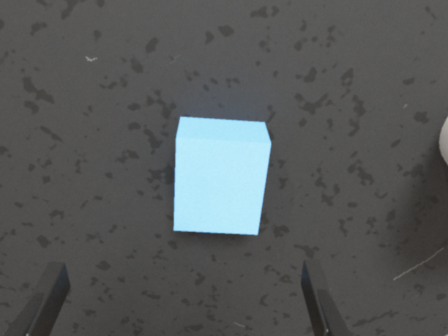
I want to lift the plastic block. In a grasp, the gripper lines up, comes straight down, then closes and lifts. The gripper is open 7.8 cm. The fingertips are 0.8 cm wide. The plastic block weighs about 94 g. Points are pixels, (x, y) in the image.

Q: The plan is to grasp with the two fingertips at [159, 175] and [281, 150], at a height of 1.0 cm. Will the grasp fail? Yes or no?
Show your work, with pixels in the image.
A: Way in: clear.
The fingers overlap it by 2.1 cm from their tips.
Width at the pads: 5.7 cm
Once gripped, the pads press on it about 15° from head-on.
Weight: about 94 g
Center of mass: [219, 176], 0.6 cm horizontally from the middle of where it's gripped
The pads can hold that.
Answer: No
